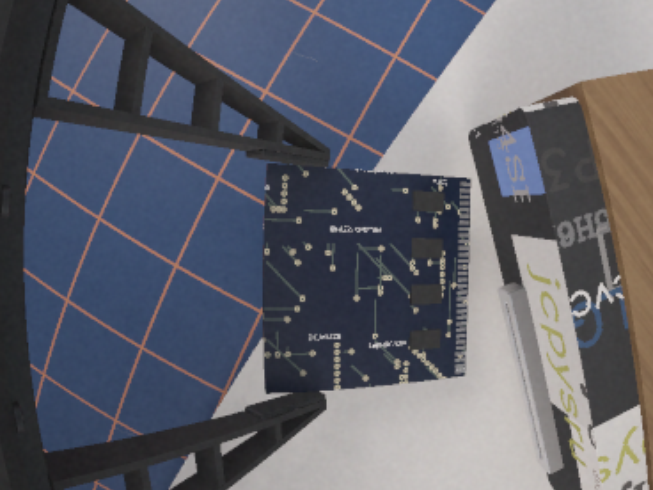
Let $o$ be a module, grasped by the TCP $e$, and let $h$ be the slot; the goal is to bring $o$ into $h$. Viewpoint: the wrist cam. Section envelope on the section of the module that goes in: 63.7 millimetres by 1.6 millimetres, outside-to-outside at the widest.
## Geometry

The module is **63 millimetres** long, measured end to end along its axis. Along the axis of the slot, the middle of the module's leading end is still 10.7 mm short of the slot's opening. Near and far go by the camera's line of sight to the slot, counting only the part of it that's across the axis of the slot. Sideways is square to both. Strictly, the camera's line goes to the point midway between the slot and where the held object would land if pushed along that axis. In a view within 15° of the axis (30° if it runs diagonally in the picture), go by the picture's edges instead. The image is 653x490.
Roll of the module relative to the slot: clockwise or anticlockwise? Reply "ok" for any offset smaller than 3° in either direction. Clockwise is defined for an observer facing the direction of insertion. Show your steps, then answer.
Across its leading end, its midline runs from (464, 371) to (469, 182)
Matched to the slot, that would run from (464, 371) to (469, 182)
So it's rolled about 0°
=> ok

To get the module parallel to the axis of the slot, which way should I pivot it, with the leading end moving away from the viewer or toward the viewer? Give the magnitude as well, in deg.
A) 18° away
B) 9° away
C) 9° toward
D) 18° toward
D

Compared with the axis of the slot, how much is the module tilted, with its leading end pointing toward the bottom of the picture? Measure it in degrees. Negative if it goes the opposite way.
+11

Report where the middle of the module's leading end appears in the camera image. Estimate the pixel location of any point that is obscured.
(467, 278)

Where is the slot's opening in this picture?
(525, 387)

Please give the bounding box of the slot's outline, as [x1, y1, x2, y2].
[504, 304, 542, 459]

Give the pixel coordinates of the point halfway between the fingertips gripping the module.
(316, 281)

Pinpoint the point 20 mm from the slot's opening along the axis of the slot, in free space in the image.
(471, 407)

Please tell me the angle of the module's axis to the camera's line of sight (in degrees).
60°

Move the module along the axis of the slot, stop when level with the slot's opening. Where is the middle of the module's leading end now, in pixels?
(498, 269)

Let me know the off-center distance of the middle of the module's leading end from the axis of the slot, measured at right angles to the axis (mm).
44.0 mm
